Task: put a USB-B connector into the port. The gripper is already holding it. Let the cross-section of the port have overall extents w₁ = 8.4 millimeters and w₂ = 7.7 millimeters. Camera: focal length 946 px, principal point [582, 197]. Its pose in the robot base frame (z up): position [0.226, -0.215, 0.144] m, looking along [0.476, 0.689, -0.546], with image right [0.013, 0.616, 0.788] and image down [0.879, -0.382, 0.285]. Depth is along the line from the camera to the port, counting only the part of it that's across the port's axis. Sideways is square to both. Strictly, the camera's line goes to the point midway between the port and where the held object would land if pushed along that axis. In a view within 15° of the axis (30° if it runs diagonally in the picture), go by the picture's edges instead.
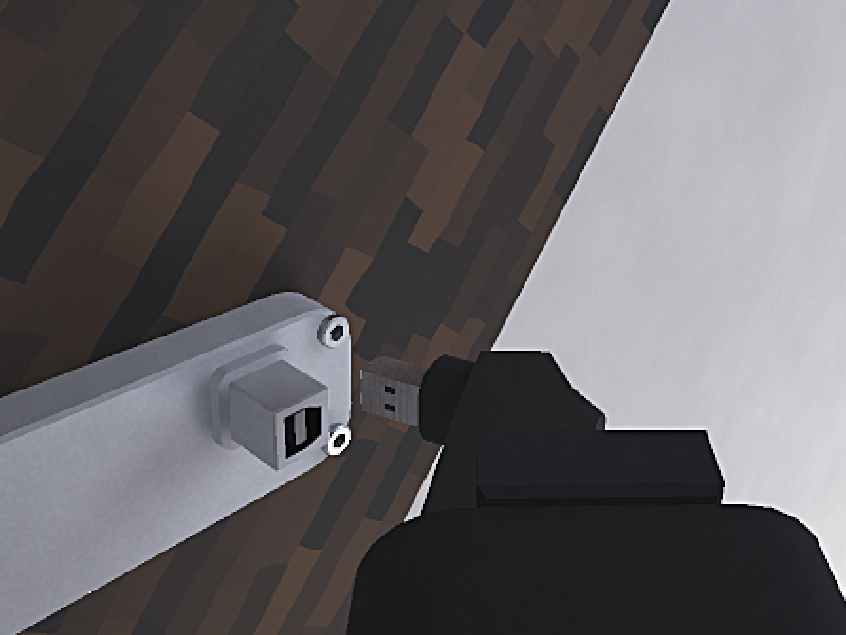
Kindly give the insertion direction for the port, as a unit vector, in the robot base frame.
[0.00, 0.00, -1.00]
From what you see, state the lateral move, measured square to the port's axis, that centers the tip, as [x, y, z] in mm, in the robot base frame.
[7.9, -10.3, 0.0]
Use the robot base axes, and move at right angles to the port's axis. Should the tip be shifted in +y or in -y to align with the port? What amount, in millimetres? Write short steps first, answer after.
Move down in the image ≈ 13.0 mm, along [0.56, -0.83, 0.00]
Move away from the camera ≈ 0.8 mm, along [0.83, 0.56, 0.00]
y: 13.0 × -0.83 + 0.8 × 0.56 = -10.3 mm
=> -y, 10.3 mm
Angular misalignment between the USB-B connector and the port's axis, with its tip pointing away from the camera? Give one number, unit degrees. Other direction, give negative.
-11
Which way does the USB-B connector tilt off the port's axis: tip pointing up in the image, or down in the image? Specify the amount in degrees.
down, 13°
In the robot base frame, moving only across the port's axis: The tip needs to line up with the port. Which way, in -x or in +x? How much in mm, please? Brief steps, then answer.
Move down in the image ≈ 13.0 mm, along [0.56, -0.83, 0.00]
Move away from the camera ≈ 0.8 mm, along [0.83, 0.56, 0.00]
x: 13.0 × 0.56 + 0.8 × 0.83 = 7.9 mm
=> +x, 7.9 mm
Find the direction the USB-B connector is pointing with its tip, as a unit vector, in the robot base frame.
[-0.02, -0.30, -0.96]
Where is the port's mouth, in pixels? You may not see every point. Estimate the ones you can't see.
[303, 429]
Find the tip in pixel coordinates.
[372, 379]
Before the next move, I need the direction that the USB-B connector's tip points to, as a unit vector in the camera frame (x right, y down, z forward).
[-0.93, -0.18, 0.31]
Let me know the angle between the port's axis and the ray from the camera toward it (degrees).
49°
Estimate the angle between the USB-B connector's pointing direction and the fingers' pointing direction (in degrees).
64°
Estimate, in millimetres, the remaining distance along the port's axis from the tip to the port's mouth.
7.5 mm
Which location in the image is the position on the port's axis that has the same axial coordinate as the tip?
[331, 447]
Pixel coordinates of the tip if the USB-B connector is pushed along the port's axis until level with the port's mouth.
[344, 363]
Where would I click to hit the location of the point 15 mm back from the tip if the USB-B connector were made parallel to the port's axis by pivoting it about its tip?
[432, 415]
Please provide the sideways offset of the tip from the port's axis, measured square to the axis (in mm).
13.0 mm
